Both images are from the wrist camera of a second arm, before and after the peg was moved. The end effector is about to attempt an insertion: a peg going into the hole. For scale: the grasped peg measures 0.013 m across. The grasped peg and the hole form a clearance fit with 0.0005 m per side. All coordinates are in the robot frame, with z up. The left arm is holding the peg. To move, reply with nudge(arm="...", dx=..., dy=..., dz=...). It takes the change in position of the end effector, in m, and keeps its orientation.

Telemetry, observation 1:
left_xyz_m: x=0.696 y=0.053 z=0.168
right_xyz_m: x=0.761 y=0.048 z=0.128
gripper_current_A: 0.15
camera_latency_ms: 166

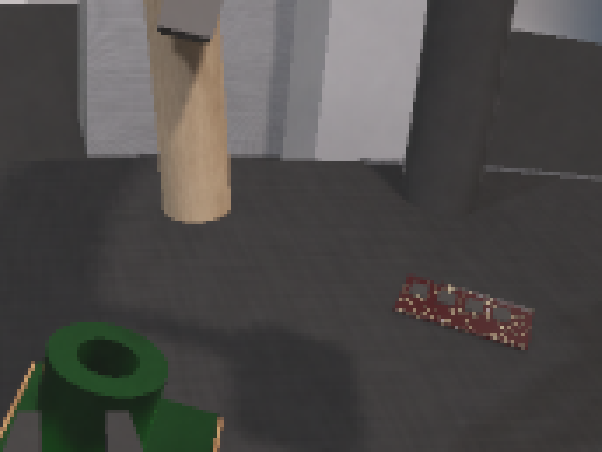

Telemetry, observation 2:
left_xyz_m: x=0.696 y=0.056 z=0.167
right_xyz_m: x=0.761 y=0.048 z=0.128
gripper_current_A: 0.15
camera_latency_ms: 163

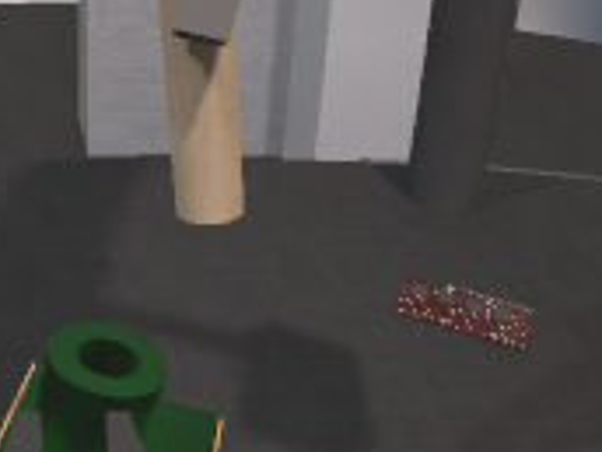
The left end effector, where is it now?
x=0.696 y=0.056 z=0.167

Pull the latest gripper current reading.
0.15 A

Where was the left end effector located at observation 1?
x=0.696 y=0.053 z=0.168

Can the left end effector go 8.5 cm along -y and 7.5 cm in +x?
nudge(arm="left", dx=0.075, dy=-0.085, dz=0.000)
